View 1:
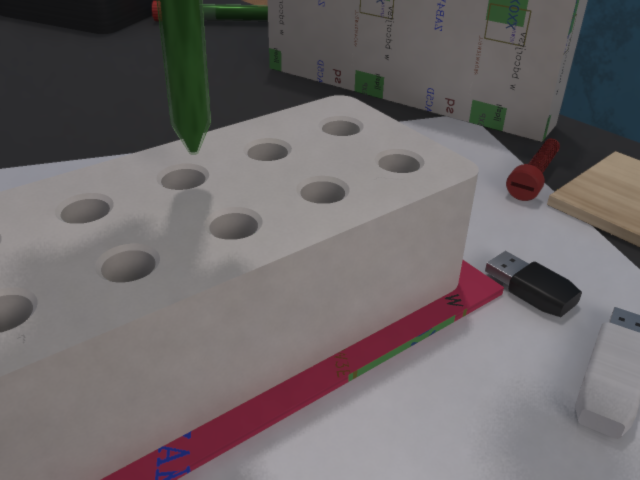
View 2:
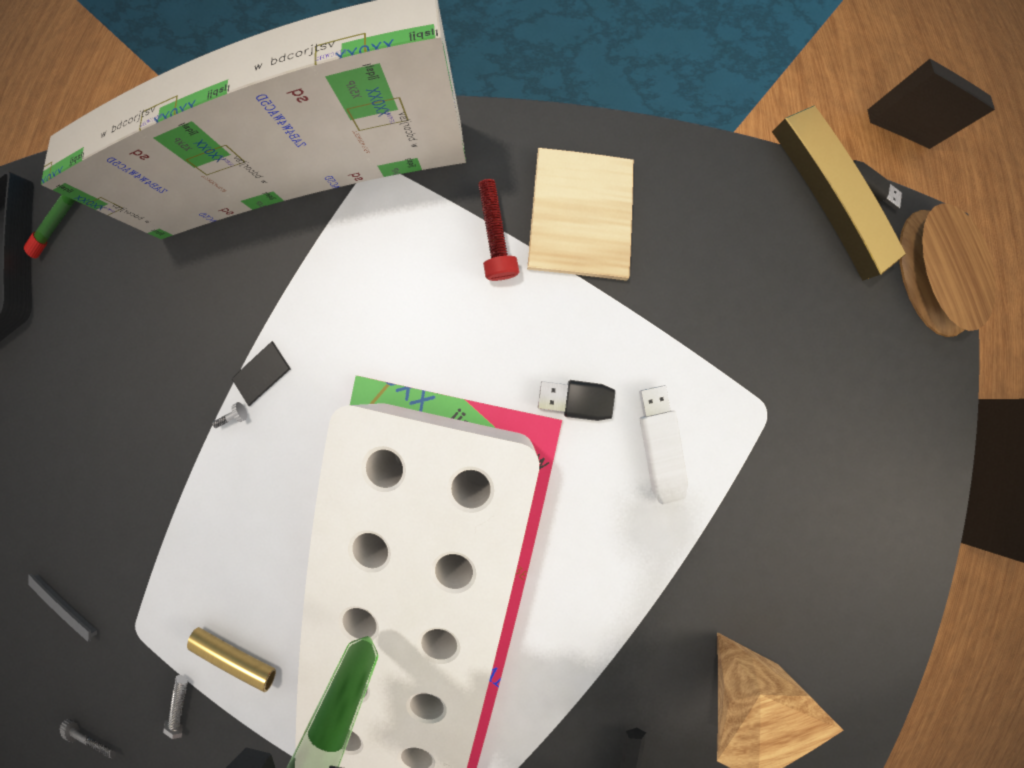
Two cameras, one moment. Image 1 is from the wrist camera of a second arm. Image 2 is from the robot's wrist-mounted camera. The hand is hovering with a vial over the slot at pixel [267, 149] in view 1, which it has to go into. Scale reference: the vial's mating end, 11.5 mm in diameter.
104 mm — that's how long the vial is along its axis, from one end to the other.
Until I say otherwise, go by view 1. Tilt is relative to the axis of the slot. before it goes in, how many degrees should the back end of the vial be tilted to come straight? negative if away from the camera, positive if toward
-4°

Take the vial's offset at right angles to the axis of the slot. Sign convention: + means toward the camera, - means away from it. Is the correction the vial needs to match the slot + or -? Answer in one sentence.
The correction is -.

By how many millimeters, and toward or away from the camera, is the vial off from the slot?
20 mm toward the camera.

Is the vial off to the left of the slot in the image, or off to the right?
It's off to the left.
